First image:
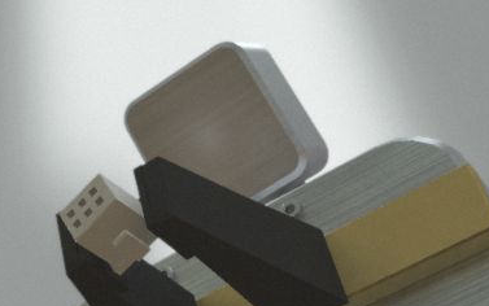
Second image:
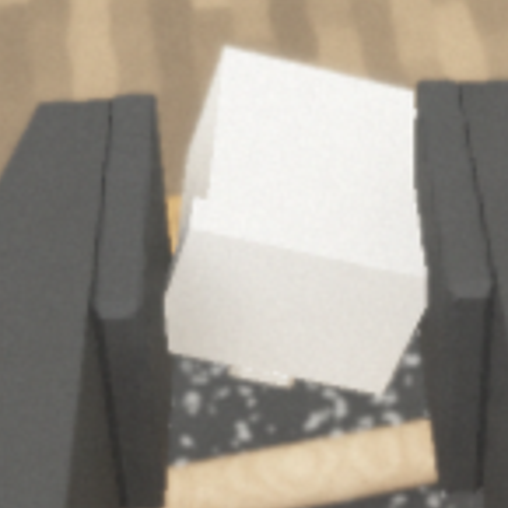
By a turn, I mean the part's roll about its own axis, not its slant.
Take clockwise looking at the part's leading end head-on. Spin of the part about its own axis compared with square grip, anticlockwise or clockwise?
anticlockwise
